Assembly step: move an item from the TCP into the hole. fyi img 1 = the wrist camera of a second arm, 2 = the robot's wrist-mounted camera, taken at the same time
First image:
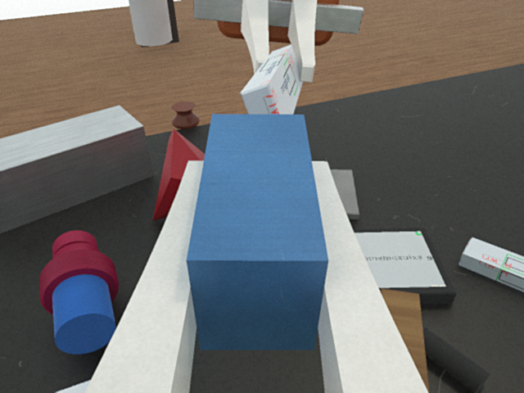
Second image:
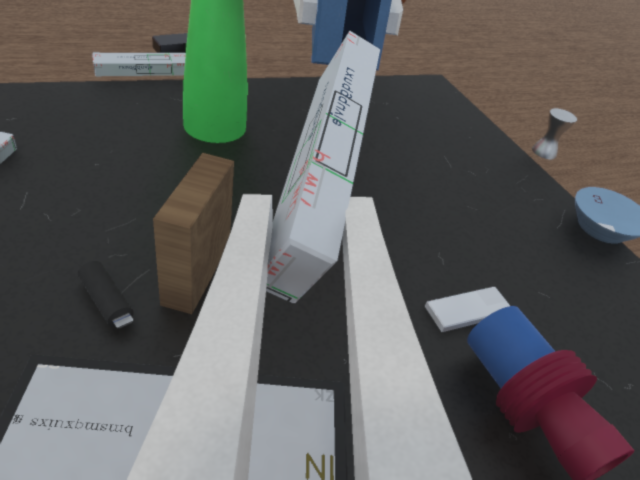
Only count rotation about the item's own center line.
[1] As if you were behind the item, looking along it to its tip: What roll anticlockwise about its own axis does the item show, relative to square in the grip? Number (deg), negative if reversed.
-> -26
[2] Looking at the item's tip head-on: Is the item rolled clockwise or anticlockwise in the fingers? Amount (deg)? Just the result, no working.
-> 26° anticlockwise
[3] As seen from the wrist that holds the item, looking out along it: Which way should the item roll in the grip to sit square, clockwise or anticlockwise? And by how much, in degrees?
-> 26° anticlockwise
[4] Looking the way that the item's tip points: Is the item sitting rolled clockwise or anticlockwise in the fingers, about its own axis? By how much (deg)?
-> 26° clockwise
